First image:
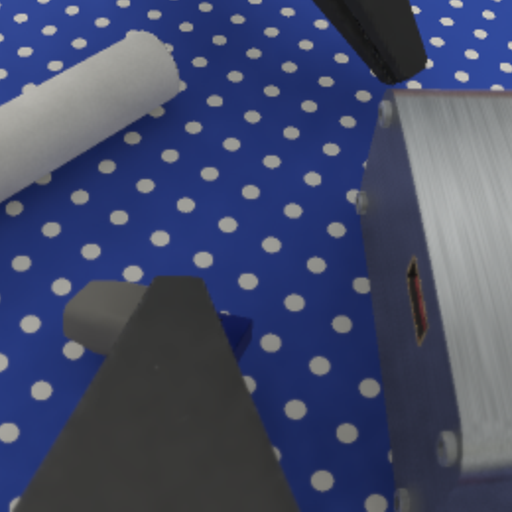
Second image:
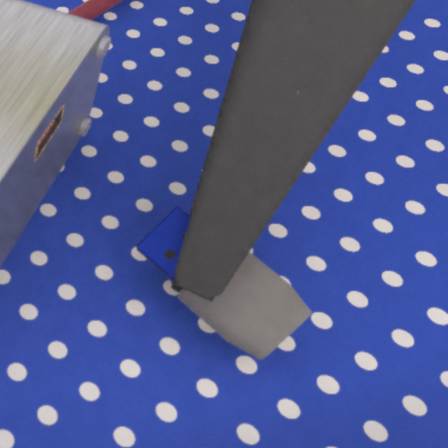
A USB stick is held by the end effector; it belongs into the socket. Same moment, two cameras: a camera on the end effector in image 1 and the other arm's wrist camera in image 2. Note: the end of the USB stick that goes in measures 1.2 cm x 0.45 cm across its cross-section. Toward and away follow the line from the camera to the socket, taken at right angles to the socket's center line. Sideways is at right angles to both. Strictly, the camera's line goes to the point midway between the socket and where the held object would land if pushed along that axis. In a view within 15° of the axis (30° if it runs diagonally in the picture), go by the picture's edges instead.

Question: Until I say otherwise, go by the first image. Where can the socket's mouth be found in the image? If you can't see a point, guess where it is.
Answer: (416, 300)
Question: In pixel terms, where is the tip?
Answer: (242, 346)
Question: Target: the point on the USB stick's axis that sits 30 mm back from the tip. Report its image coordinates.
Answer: (81, 308)
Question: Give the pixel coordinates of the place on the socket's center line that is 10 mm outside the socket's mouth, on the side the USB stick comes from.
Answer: (353, 302)
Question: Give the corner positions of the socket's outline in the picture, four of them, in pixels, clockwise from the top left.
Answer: (414, 258), (426, 327), (418, 342), (407, 275)
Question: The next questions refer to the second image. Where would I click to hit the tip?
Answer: (156, 227)
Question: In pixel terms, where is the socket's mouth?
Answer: (49, 133)
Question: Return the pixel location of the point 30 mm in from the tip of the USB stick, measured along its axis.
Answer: (284, 335)
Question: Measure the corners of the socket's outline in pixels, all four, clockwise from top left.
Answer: (63, 106), (60, 122), (35, 160), (38, 144)
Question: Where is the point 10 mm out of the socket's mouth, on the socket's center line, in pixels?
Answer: (95, 150)
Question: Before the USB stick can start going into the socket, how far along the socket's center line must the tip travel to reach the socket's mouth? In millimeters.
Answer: 26 mm
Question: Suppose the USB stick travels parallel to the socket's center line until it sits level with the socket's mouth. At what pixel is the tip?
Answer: (40, 180)
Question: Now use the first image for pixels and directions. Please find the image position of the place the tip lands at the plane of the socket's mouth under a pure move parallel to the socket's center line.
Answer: (395, 343)
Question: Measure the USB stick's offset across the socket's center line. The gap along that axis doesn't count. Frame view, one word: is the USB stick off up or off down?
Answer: down
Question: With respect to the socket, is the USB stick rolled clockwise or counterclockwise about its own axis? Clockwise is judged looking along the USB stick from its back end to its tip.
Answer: Counterclockwise
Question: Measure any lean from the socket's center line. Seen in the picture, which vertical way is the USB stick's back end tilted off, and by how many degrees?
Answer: Up, 10.8°
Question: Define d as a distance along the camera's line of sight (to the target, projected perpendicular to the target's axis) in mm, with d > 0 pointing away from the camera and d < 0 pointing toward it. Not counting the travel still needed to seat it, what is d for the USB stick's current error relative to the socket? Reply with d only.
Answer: 14
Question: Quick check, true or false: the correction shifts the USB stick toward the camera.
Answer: True
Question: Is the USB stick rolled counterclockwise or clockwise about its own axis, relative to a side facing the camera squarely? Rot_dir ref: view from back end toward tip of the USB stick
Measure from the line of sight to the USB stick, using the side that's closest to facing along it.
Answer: Clockwise
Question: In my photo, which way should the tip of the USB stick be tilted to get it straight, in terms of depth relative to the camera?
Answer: Away from the camera
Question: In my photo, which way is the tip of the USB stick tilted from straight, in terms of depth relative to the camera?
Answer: Toward the camera
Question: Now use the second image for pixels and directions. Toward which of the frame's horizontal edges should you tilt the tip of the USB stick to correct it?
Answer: Toward the bottom edge
